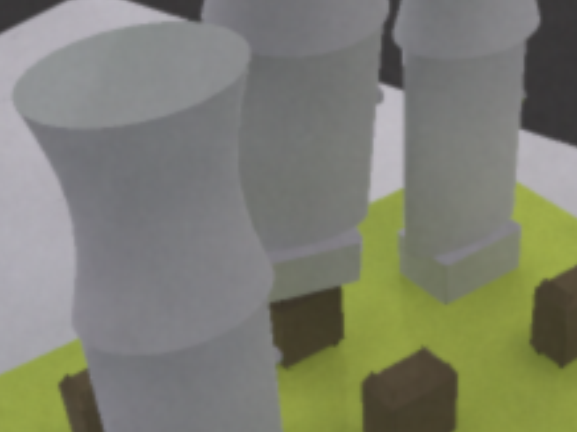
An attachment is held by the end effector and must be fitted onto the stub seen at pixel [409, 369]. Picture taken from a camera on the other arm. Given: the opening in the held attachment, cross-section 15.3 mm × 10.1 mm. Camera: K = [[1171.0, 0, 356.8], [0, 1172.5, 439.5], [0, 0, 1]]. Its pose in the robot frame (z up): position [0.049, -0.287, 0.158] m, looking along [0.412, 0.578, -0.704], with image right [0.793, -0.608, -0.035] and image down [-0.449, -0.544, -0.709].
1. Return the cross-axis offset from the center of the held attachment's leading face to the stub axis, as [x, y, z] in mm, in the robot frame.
[-0.4, -33.5, 0.0]
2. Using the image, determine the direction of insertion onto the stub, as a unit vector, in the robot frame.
[0.00, 0.00, -1.00]
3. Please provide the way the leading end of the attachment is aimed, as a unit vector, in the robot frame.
[0.03, 0.17, -0.98]
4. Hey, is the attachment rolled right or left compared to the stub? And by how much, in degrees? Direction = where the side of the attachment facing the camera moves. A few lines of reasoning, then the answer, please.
Across its leading end, its midline runs from (240, 278) to (346, 252)
Matched to the stub, that would run from (247, 288) to (339, 242)
So it's rolled about 16° left
Answer: Left, 16°
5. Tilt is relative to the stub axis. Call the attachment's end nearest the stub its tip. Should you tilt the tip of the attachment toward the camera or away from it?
toward
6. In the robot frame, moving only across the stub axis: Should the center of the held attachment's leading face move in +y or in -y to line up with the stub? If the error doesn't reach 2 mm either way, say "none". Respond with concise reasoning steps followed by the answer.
Move right ≈ 19.1 mm, along [0.82, -0.58, 0.00]
Move away from the camera ≈ -27.6 mm, along [0.58, 0.82, 0.00]
y: 19.1 × -0.58 + -27.6 × 0.82 = -33.7 mm
Answer: -y
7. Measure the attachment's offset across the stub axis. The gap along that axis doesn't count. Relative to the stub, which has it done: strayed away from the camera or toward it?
away
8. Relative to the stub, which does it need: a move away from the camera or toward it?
toward
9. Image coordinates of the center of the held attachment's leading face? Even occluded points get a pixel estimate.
(294, 265)
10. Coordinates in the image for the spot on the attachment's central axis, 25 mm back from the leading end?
(295, 156)
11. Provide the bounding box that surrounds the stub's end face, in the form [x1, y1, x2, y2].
[366, 342, 452, 396]
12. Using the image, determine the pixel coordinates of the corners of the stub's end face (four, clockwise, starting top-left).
(366, 373), (424, 342), (452, 364), (394, 396)
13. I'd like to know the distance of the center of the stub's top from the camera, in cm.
19.5 cm
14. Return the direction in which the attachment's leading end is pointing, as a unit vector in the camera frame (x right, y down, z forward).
[-0.05, 0.59, 0.80]
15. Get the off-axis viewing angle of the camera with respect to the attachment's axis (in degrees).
45°
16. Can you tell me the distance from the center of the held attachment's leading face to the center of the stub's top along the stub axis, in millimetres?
2.0 mm
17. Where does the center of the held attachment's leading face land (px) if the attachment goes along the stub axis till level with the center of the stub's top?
(294, 274)
